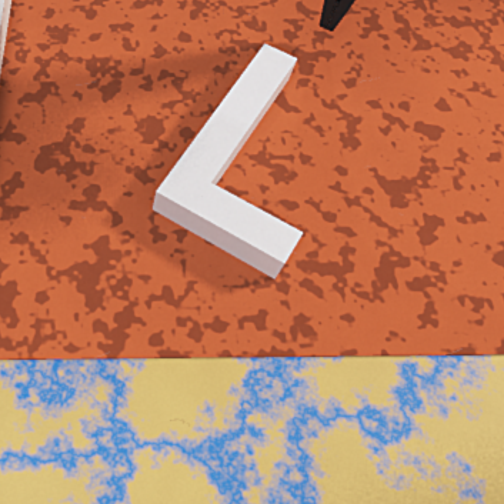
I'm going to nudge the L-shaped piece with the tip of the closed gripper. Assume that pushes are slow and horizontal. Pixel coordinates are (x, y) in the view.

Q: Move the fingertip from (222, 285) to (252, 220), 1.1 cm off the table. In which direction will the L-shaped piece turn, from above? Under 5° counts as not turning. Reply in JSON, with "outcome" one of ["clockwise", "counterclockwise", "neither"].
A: {"outcome": "counterclockwise"}
